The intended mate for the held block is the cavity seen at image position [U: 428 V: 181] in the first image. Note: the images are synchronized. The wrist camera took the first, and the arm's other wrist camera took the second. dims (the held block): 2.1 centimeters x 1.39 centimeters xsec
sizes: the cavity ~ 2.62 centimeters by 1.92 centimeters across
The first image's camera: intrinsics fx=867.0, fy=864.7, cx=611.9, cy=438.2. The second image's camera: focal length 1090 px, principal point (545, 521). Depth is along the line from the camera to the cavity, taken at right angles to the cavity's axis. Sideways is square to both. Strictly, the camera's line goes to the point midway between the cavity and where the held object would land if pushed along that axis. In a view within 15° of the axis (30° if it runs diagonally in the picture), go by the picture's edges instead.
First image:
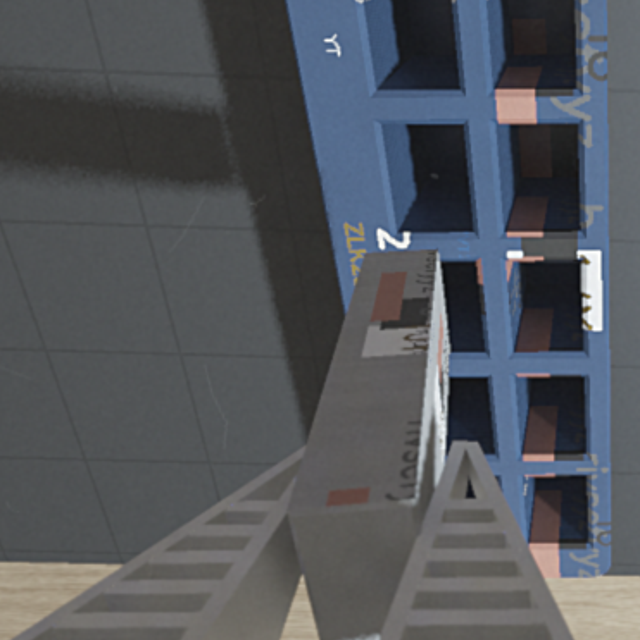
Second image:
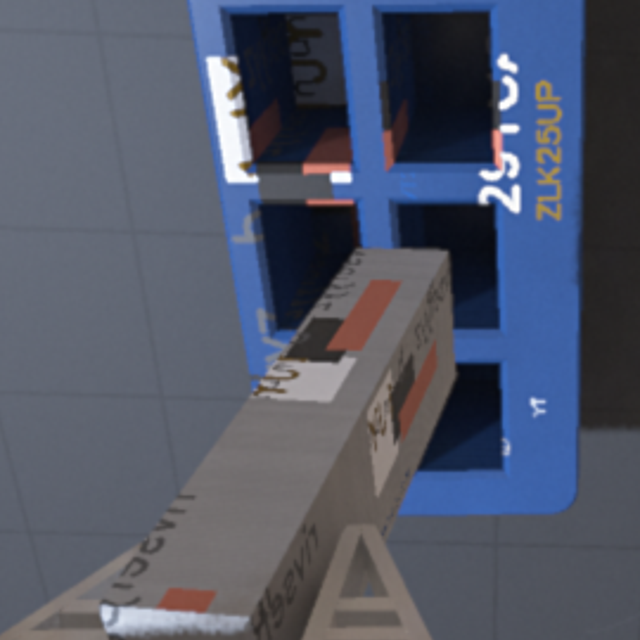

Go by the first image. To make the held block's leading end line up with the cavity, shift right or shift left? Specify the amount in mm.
Left, 7.7 mm
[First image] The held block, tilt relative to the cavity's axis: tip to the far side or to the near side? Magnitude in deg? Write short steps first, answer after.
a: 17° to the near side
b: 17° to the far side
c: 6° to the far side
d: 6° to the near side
Tip at (408, 300)
50 mm back along its center line: (389, 423)
If it were straight, that would be at (346, 434)
The difference has a component of 27.1 px to the near side
At about 5.36 px/mm, that's 27.1 / 5.36 = 5.1 mm
Its rear end leans asin(5.1 / 50) = 6° that way, so its tip points to the far side
Answer: c
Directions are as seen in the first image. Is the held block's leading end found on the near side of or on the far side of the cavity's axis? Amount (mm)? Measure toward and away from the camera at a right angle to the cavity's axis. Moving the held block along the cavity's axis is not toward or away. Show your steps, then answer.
The first image: tip at (408, 300), cavity at (428, 181)
The second image: tip at (409, 311), cavity at (449, 270)
Let g be the gap along the axis, d the offset away from the first image's camera, and s the offset to the right in the first image
s ≈ 7.7 mm
In the first image it looks 22.0 mm out along the axis: 0.34 g + 0.94 d - 0.05 s = 22.0
In the second image it looks 7.5 mm out along the axis: 0.35 g - 0.89 d - 0.3 s = 7.5
Solving: g = 46.1 mm, d = 7.1 mm
Answer: Far side, 7.1 mm
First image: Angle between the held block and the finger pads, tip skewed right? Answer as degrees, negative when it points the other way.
-8
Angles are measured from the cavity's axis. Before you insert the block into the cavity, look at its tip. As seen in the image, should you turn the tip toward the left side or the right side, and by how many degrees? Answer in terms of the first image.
The right side, 6 degrees
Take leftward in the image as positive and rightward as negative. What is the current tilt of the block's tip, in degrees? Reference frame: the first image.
6°
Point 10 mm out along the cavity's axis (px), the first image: (420, 194)
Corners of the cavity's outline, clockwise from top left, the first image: (379, 125), (462, 124), (473, 234), (395, 234)
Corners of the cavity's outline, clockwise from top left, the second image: (395, 205), (496, 204), (499, 332), (405, 332)
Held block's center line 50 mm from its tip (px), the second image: (313, 485)
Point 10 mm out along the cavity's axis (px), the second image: (446, 289)
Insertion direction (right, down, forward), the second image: [-0.01, -0.55, 0.84]
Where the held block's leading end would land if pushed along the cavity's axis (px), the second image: (432, 219)
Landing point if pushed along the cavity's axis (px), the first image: (444, 223)
